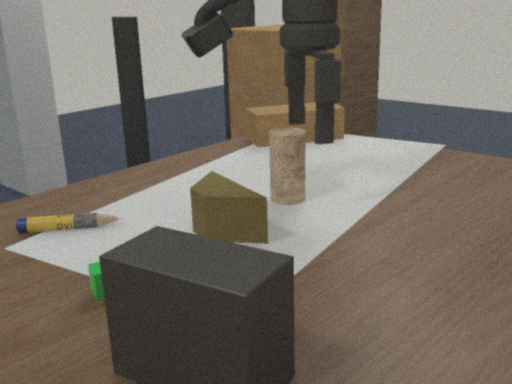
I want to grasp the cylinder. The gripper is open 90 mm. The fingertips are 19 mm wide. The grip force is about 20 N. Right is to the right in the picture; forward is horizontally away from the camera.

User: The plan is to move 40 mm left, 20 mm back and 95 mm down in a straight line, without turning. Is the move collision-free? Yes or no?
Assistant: No
